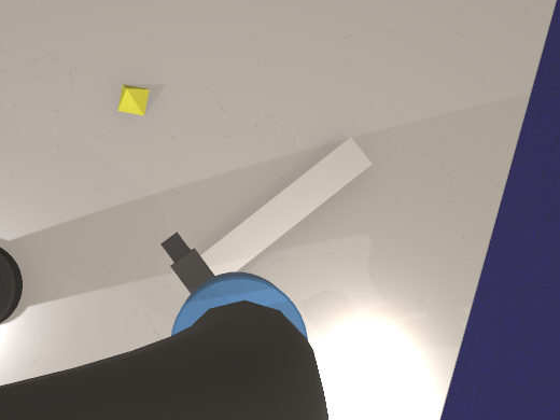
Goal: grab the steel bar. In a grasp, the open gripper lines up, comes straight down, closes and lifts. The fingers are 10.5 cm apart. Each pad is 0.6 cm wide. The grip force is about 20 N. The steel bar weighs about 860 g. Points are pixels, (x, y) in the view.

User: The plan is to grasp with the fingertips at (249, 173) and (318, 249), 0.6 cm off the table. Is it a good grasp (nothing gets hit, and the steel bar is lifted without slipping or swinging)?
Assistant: Yes
